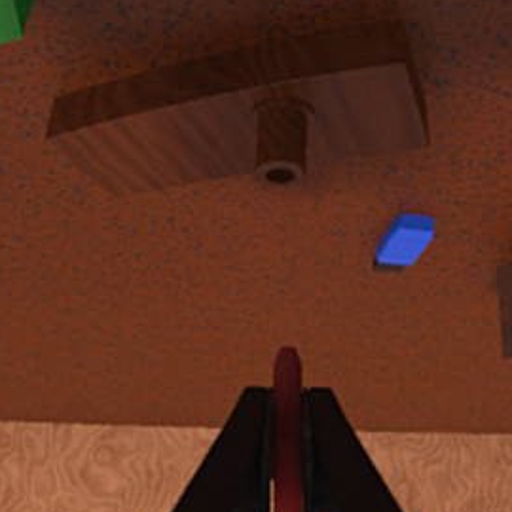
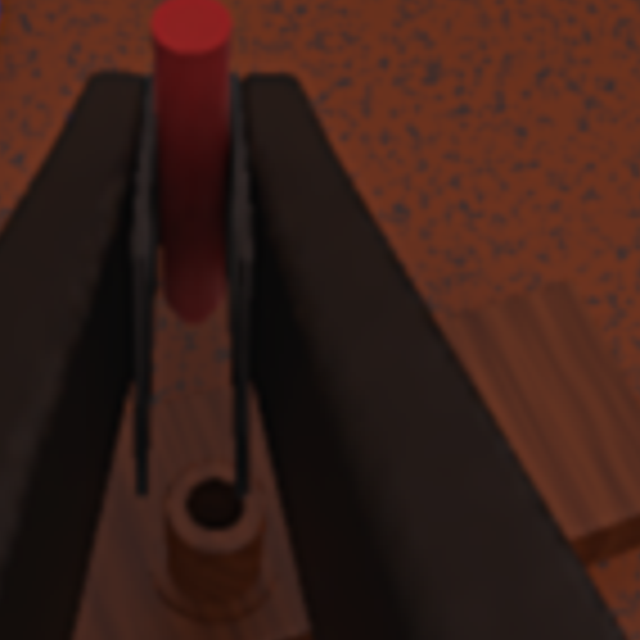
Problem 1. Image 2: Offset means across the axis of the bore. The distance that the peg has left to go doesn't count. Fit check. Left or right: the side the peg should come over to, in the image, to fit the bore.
Right
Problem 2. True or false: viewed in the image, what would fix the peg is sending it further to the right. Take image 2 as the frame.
True
